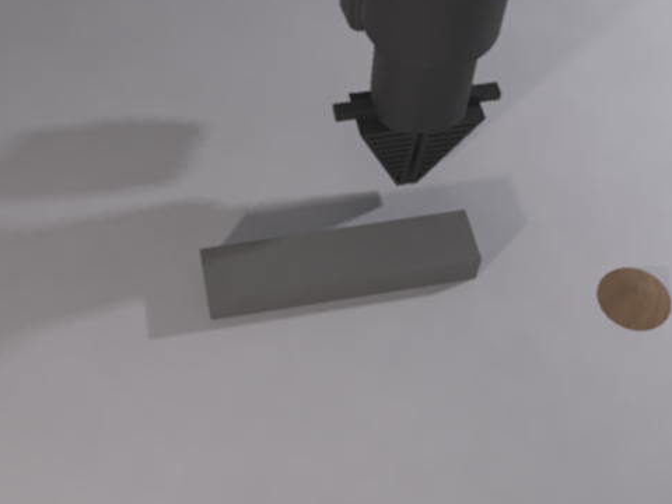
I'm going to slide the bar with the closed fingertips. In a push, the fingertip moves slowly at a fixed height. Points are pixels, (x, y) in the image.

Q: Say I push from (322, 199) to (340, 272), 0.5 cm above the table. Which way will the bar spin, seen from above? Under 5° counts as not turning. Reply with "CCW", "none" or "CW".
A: none
